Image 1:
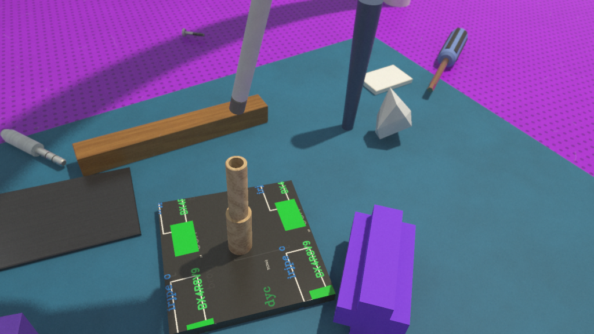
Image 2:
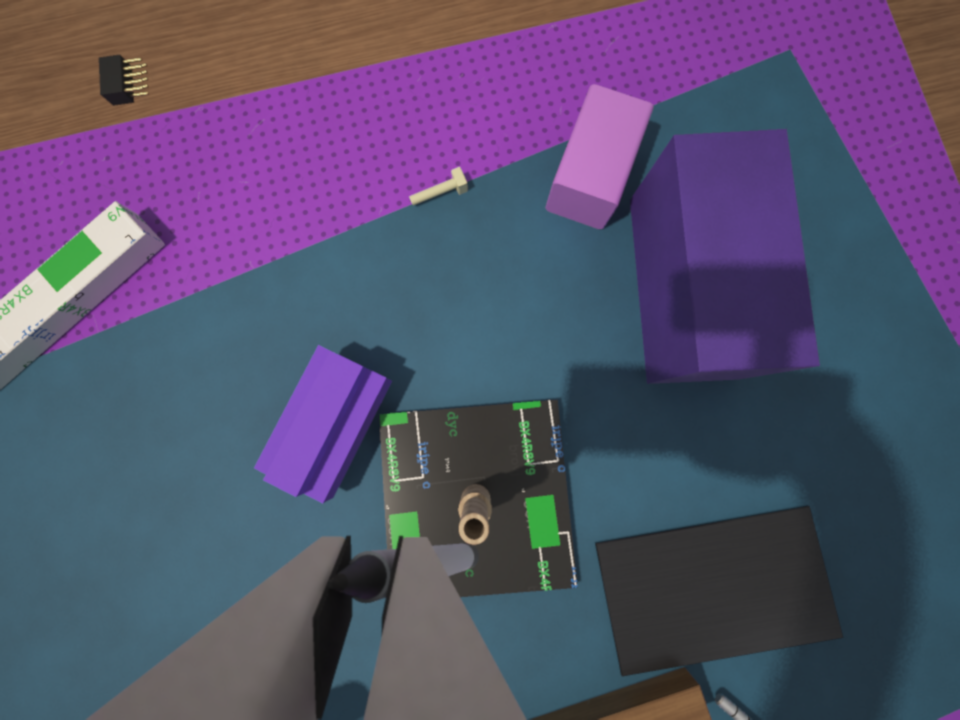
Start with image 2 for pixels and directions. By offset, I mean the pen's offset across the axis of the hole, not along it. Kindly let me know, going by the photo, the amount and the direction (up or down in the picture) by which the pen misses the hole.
Down, 1 mm
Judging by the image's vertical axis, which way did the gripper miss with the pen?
Down
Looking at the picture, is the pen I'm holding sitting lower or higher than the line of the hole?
lower
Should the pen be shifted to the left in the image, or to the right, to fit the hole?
It should be shifted to the right.
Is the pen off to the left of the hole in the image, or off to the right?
It's off to the left.
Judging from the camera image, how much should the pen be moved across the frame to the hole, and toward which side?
2 mm toward the right
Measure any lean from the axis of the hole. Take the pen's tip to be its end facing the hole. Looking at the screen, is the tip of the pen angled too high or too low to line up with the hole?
Too low
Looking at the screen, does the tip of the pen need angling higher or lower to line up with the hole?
Higher
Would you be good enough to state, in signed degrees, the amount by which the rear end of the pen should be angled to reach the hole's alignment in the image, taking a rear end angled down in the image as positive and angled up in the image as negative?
+12°
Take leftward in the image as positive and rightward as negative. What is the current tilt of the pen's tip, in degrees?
-9°
